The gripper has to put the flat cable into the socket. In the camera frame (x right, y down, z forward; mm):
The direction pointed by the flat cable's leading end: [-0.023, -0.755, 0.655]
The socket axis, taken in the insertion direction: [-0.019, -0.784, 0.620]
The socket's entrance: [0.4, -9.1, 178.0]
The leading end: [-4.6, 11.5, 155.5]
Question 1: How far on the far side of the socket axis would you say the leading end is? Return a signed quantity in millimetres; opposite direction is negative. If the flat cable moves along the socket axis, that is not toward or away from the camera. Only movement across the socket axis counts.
-4.9
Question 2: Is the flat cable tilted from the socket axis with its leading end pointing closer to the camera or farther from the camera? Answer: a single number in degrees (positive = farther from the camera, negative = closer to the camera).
2.6
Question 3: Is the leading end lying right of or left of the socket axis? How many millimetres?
5.6 mm left
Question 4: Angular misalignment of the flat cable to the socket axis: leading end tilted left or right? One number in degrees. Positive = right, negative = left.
-0.2
